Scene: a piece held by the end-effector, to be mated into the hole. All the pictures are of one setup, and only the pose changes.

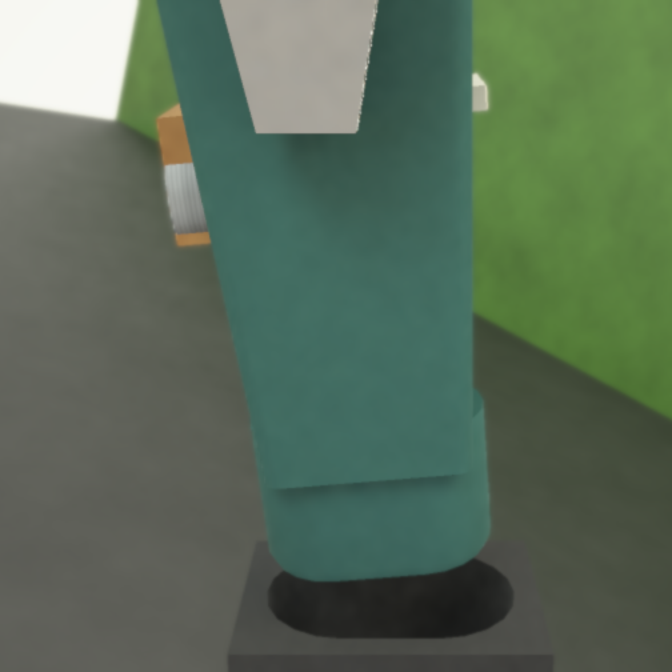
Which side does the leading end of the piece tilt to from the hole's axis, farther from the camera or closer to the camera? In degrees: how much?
3° farther
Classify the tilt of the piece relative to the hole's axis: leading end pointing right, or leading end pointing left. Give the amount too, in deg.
5° right
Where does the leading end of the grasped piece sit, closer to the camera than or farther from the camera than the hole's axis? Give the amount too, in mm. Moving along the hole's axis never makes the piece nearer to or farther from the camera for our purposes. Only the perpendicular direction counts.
0.8 mm closer
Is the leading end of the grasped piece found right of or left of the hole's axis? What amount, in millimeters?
0.9 mm left
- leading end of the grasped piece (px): x=380, y=541
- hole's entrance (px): x=390, y=591

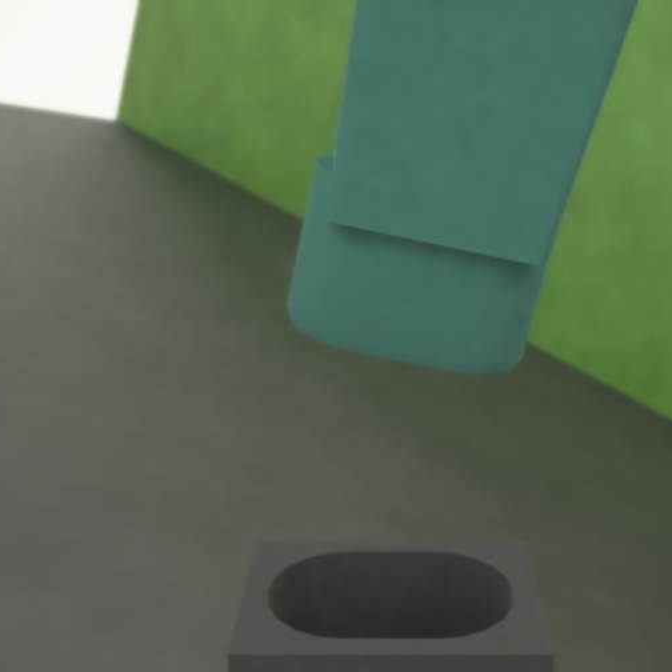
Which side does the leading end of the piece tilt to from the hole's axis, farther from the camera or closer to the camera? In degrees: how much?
1° farther
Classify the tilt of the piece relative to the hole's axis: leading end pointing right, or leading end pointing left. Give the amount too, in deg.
13° left
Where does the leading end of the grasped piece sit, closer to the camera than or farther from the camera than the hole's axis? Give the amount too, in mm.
1.7 mm closer
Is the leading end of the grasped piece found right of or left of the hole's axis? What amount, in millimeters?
1.0 mm right
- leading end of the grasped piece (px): x=403, y=338
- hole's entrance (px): x=390, y=591

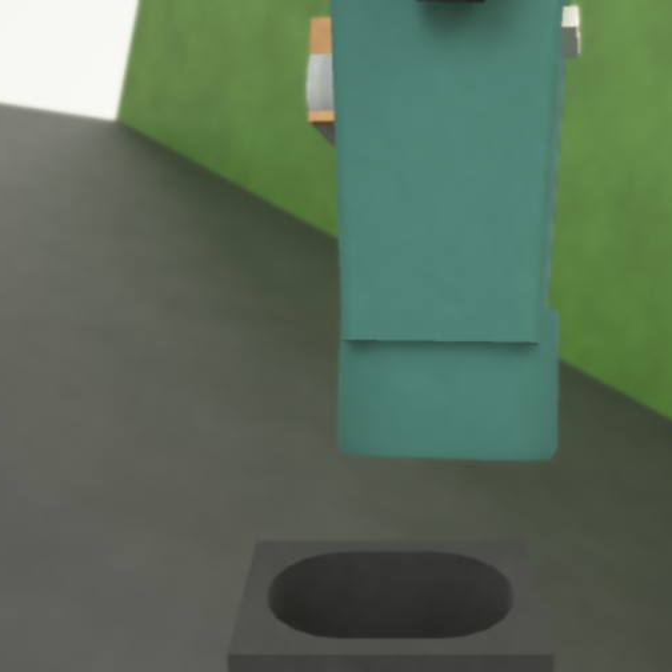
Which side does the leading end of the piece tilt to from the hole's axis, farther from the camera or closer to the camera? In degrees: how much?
21° closer
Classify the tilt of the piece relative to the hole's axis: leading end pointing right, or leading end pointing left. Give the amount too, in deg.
1° left
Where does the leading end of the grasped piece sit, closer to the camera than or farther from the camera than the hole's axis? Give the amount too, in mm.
2.4 mm farther
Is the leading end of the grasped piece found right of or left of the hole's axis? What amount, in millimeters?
4.6 mm right
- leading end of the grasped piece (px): x=445, y=455
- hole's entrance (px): x=390, y=591

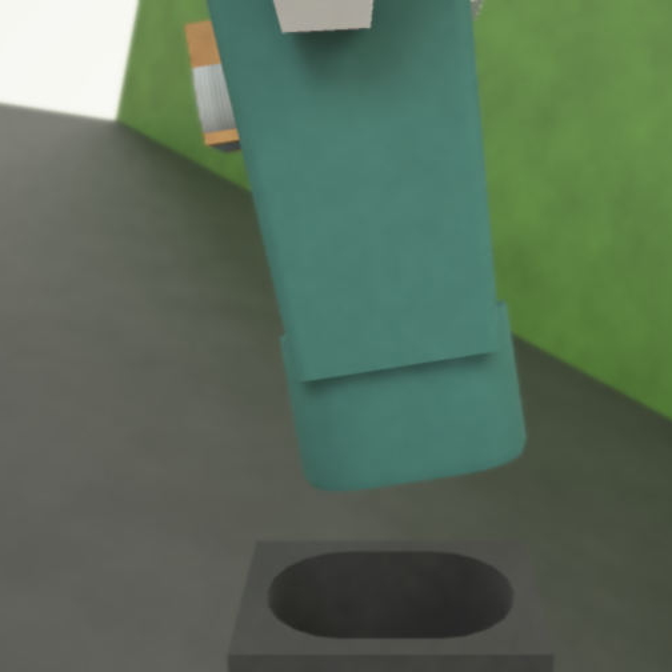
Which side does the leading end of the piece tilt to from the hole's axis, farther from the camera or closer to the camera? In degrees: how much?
11° closer
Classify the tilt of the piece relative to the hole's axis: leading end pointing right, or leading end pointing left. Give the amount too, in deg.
9° right
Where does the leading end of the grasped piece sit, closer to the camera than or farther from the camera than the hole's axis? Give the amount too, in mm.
0.0 mm
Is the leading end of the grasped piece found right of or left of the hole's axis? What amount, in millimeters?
2.1 mm right
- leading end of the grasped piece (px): x=415, y=464
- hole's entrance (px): x=390, y=591
